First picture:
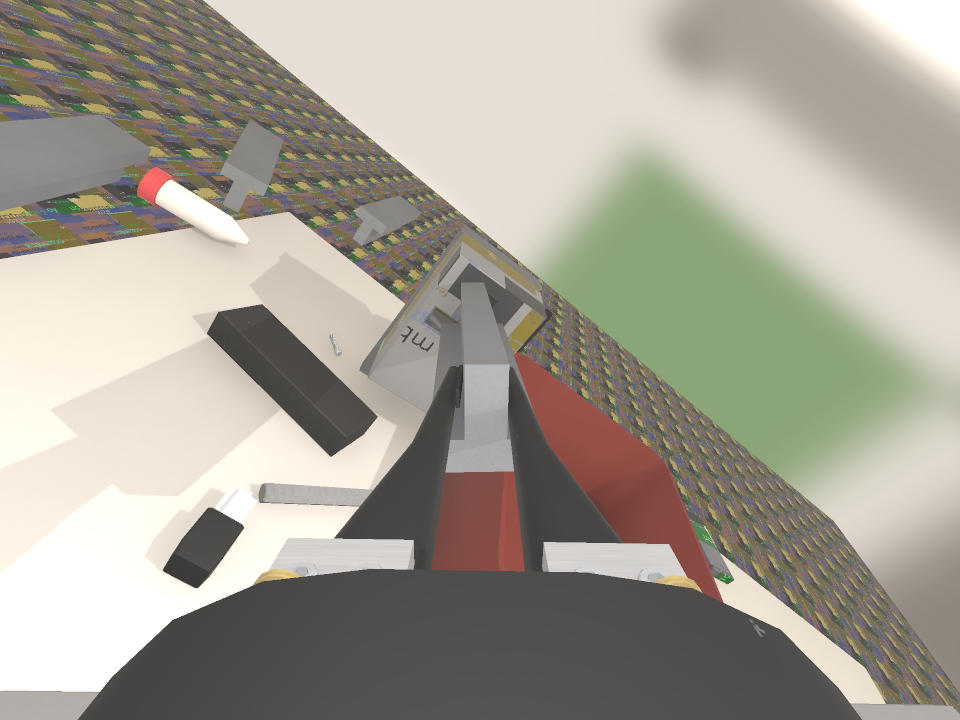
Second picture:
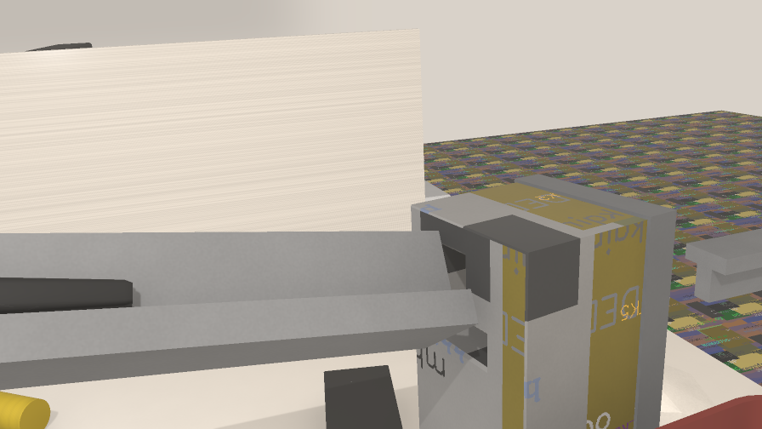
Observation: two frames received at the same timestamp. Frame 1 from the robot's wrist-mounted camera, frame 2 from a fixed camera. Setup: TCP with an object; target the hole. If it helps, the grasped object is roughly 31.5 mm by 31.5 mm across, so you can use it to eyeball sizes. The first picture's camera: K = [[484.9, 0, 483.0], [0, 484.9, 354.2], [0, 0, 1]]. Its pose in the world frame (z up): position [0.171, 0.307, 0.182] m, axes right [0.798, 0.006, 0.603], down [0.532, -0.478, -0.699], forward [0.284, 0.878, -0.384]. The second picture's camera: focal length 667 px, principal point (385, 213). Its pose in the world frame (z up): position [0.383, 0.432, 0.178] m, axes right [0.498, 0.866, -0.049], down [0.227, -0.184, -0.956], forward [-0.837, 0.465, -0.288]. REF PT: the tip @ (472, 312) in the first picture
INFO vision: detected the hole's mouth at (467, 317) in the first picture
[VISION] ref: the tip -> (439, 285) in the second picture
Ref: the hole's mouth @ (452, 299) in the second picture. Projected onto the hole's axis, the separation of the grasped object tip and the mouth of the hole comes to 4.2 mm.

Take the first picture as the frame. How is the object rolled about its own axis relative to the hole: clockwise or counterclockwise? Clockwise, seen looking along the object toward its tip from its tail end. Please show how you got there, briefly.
Across its tip, its midline runs from (441, 312) to (502, 312)
Matched to the hole, that would run from (447, 294) to (496, 330)
So it's rolled about 36° counterclockwise
Final answer: Counterclockwise

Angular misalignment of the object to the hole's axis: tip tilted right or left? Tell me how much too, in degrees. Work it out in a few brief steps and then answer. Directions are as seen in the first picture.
Tip at (472, 312)
50 mm back along its center line: (475, 339)
If it were straight, that would be at (469, 360)
The difference has a component of 4.9 px right
At about 2.37 px/mm, that's 4.9 / 2.37 = 2.1 mm
Its tail end leans asin(2.1 / 50) = 2° that way, so its tip points left
Final answer: 2° left

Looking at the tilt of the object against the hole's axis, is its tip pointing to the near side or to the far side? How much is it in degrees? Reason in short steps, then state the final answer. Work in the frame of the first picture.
Tip at (472, 312)
50 mm back along its center line: (475, 339)
If it were straight, that would be at (469, 360)
The difference has a component of 19.7 px to the near side
At about 2.09 px/mm, that's 19.7 / 2.09 = 9.4 mm
Its tail end leans asin(9.4 / 50) = 11° that way, so its tip points to the far side
Final answer: 11° to the far side

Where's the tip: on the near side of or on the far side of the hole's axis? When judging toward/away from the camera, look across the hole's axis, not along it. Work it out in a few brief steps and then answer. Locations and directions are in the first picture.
The first picture: tip at (472, 312), hole at (467, 317)
The second picture: tip at (439, 285), hole at (452, 299)
Let g be the gap along the axis, d the offset away from the first picture's camera, and s the offset to the right in the first picture
s ≈ 2.5 mm
In the first picture it looks -2.8 mm out along the axis: 0.41 g + 0.91 d - 0.01 s = -2.8
In the second picture it looks 2.4 mm out along the axis: 0.85 g - 0.03 d - 0.52 s = 2.4
Solving: g = 4.2 mm, d = -4.9 mm
Final answer: Near side
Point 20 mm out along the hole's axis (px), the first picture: (465, 334)
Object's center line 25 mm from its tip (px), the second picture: (365, 289)
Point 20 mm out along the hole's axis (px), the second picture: (396, 316)
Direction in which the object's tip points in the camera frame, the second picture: [0.89, 0.01, 0.45]
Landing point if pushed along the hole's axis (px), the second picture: (450, 282)
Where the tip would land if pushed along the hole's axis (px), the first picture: (472, 309)
